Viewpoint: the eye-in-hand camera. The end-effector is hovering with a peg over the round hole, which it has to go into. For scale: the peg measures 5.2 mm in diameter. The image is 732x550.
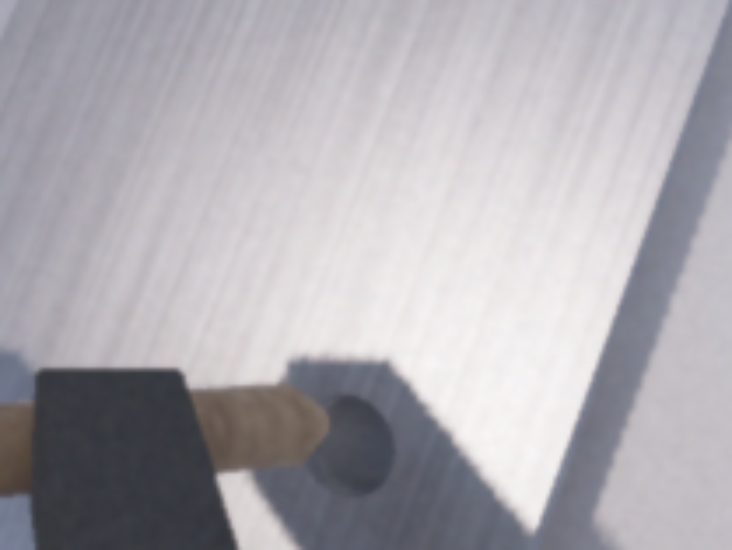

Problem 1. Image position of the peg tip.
(317, 421)
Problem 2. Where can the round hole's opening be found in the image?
(346, 445)
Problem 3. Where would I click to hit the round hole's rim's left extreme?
(300, 444)
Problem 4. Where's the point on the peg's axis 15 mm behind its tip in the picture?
(160, 435)
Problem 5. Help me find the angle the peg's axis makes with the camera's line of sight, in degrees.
42
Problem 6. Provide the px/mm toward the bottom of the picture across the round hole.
15.3
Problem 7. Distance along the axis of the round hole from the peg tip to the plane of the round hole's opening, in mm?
Hard to tell from nearly end-on: about 6 to 24 mm. A look from the side would settle it.
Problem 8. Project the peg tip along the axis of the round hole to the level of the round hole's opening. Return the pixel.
(346, 419)
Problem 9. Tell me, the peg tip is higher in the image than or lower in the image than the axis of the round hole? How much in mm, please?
1.7 mm higher
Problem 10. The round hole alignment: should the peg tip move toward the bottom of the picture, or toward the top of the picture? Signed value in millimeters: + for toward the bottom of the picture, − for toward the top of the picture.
+1.7
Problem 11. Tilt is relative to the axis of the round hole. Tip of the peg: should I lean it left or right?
Left.
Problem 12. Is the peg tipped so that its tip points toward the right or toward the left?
Its tip points toward the right.
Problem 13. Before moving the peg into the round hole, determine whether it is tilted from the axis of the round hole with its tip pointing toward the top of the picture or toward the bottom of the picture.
Up
